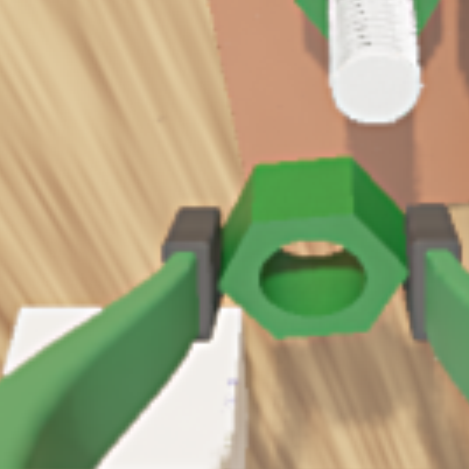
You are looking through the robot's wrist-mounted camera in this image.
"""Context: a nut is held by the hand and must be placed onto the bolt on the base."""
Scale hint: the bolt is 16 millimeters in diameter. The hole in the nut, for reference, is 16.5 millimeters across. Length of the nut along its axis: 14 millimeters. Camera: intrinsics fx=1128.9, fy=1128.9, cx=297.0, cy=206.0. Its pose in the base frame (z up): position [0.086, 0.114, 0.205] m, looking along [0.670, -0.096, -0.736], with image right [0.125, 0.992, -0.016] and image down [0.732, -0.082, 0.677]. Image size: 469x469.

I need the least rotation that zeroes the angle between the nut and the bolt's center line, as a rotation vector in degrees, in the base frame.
[0, 1, 0]
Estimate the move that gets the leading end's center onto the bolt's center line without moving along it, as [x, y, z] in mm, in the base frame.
[-5.3, 11.6, 0.0]
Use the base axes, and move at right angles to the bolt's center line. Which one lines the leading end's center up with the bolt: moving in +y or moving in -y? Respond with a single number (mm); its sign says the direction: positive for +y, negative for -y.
11.6
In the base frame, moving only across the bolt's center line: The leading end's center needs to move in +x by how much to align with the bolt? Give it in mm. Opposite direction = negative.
-5.3
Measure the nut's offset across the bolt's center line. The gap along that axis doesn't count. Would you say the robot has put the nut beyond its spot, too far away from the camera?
Yes
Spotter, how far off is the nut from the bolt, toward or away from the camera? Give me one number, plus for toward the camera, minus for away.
-6.2 mm
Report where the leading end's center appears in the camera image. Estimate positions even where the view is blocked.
(312, 219)
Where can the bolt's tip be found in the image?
(375, 90)
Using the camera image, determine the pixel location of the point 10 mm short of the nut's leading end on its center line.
(312, 263)
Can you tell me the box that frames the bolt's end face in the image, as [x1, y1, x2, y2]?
[334, 55, 417, 122]
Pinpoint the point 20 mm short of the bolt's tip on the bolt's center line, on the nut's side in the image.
(380, 164)
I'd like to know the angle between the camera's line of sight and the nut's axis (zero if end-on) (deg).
43 degrees
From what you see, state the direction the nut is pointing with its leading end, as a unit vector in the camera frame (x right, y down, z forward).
[0.01, -0.67, 0.74]
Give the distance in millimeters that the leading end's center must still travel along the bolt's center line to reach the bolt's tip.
25.8 mm
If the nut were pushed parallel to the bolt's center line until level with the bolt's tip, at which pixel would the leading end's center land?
(313, 120)
